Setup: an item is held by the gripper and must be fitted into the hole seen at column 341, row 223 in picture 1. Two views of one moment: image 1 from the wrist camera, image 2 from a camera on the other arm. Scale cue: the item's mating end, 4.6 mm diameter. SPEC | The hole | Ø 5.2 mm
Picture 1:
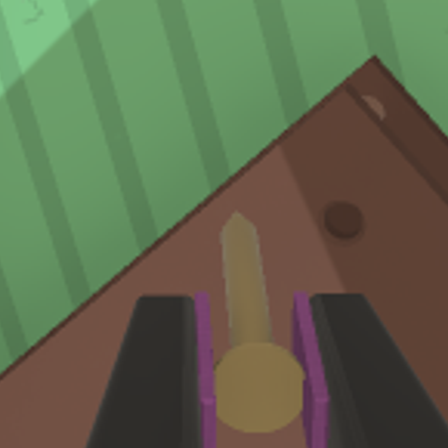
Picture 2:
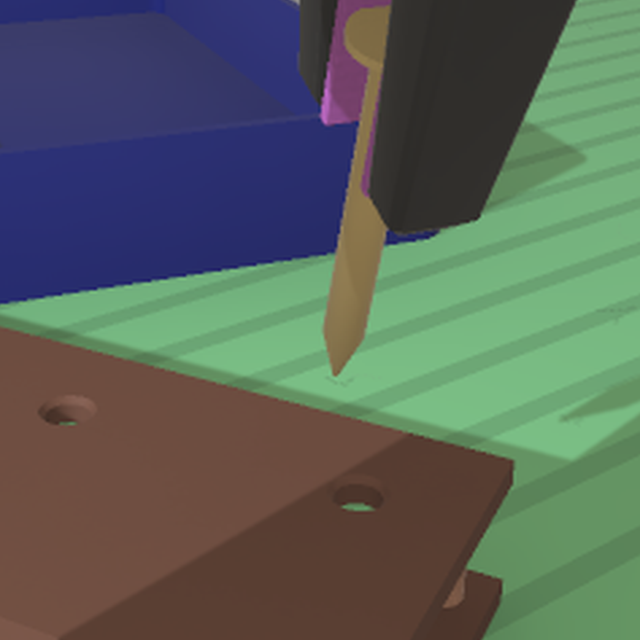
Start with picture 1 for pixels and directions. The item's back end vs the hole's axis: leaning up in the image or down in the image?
down
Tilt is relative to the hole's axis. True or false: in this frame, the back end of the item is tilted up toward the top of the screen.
False
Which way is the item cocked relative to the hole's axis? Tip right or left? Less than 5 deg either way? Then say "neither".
left
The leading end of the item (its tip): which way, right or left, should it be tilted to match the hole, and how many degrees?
Right, 20°
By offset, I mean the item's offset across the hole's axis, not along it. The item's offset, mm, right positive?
-12.7 mm
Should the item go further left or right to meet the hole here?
right
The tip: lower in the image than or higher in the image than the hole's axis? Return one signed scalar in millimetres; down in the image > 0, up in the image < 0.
-2.2
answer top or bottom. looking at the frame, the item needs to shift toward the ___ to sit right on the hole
bottom
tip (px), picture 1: (236, 214)
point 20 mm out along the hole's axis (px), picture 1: (303, 279)
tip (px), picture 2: (335, 374)
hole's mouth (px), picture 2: (358, 492)
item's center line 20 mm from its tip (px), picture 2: (360, 244)
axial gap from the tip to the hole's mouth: 6.9 mm
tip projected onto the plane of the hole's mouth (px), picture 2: (333, 427)
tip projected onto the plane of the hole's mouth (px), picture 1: (251, 196)
